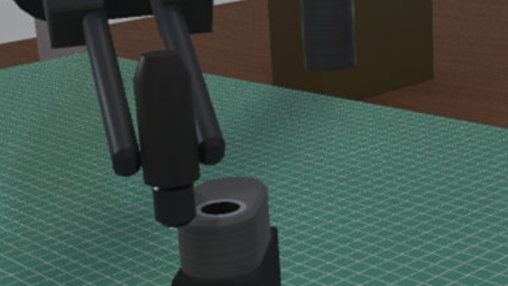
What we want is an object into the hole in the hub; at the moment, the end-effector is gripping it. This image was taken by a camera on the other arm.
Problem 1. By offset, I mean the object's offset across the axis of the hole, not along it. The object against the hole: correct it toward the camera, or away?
away
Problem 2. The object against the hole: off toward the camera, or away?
toward the camera
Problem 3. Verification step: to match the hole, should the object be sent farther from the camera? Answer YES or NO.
YES
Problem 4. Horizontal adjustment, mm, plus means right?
14.1 mm
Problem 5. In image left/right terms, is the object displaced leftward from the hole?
Yes
